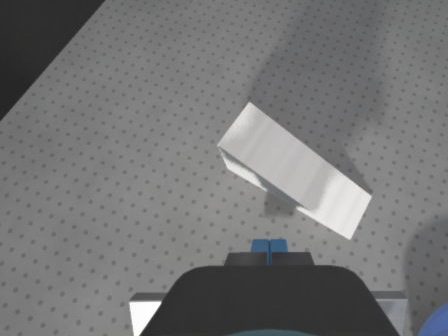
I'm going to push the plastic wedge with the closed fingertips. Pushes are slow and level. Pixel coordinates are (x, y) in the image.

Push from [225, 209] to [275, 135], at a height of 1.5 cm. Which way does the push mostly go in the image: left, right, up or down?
up

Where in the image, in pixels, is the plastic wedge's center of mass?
[281, 166]

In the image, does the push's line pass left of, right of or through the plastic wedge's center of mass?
Left of it

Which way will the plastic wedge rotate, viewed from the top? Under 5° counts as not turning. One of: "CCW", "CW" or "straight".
CW
